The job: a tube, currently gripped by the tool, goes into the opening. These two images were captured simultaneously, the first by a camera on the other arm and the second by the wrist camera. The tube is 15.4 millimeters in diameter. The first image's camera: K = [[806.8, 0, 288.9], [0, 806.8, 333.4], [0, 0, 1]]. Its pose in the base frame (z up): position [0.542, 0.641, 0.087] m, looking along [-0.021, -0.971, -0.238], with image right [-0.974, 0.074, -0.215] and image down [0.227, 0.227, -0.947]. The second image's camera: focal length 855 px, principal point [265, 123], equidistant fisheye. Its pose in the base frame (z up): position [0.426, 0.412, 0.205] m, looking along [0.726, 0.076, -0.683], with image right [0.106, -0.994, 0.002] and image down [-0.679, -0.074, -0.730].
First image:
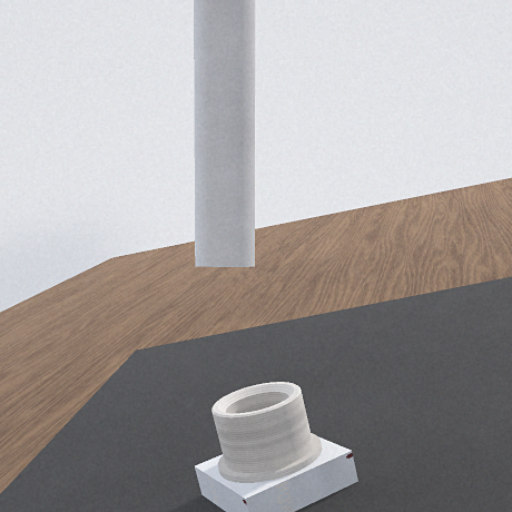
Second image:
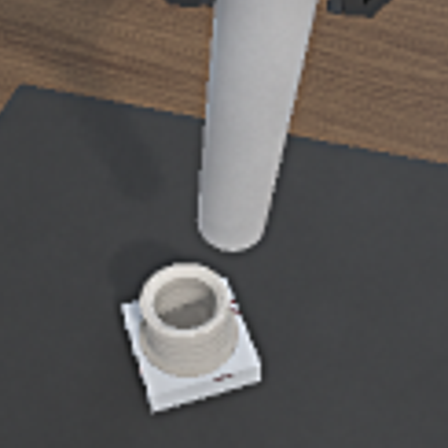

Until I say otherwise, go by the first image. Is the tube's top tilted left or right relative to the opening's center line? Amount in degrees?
14° right
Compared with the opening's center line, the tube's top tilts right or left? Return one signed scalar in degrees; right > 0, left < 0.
14
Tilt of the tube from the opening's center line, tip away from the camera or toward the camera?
Toward
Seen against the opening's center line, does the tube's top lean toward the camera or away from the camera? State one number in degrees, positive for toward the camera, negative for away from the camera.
-7
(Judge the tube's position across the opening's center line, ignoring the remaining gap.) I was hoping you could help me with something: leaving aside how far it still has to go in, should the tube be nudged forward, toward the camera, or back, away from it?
forward
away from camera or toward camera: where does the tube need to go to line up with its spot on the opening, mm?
toward camera, 13.0 mm
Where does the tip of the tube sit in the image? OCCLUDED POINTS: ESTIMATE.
[225, 266]
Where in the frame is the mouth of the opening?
[255, 398]
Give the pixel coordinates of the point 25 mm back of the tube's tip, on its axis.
[224, 168]
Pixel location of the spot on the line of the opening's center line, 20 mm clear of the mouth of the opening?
[237, 322]
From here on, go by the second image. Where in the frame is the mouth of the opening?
[184, 298]
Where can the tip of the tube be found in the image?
[231, 219]
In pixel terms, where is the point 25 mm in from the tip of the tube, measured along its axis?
[240, 164]
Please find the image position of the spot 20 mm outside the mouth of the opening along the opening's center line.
[178, 250]
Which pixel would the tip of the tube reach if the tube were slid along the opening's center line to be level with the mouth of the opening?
[234, 302]
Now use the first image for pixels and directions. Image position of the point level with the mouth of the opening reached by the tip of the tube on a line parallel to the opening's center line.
[253, 383]
